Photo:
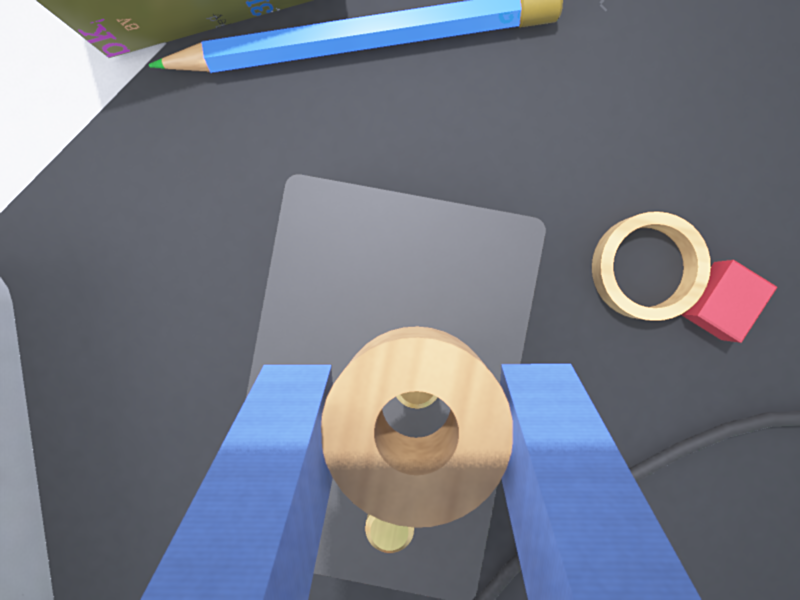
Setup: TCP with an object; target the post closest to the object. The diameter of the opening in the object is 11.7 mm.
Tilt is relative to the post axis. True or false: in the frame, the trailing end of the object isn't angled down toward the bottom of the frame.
False

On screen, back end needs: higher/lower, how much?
Higher, 2°

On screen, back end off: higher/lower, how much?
Lower, 2°
